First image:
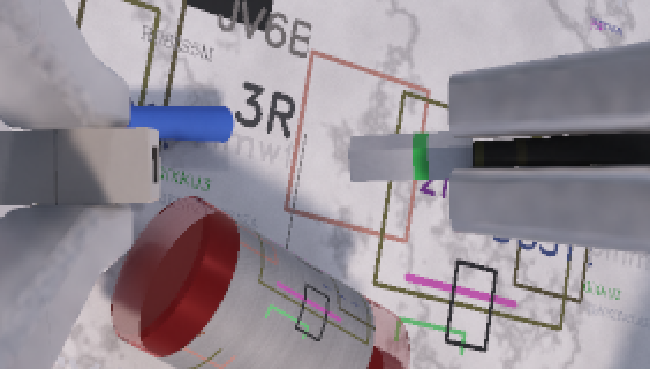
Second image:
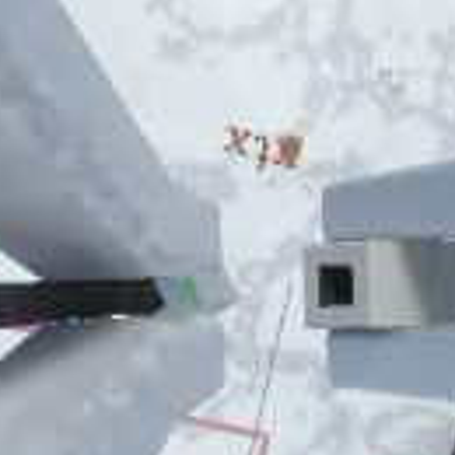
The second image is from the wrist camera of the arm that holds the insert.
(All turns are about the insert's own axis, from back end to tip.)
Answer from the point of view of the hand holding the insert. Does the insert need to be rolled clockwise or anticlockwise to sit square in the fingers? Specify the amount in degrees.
Clockwise, 27°
